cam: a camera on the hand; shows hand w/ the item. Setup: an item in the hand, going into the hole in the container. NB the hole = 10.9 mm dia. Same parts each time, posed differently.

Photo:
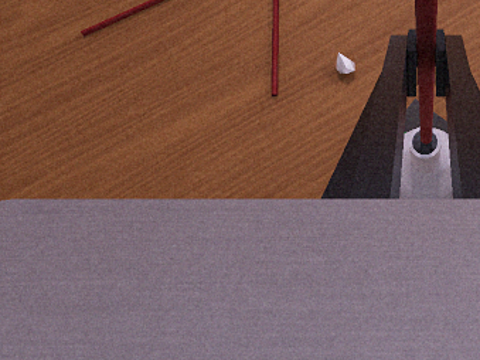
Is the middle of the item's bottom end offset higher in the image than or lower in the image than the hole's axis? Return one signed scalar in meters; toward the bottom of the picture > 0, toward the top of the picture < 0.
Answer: 0.000
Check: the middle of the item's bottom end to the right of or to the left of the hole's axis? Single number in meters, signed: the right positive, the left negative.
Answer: +0.001
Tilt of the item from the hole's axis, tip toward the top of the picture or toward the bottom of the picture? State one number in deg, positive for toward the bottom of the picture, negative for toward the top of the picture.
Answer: +0.3
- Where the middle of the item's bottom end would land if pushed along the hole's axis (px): (426, 141)

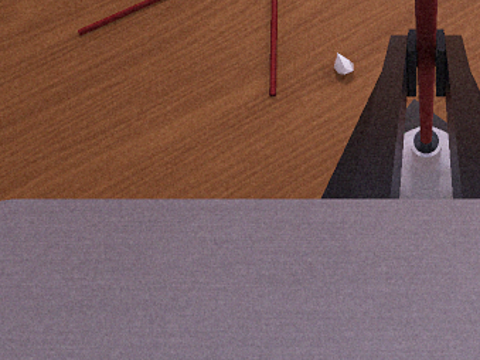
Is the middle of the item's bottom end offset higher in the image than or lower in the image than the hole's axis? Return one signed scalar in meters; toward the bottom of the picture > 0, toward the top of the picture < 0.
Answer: 0.000
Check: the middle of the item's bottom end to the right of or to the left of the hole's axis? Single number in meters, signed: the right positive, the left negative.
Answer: 0.000
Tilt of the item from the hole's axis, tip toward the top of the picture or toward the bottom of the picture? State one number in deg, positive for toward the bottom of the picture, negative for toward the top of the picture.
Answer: 0.0
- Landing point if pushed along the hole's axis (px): (426, 140)
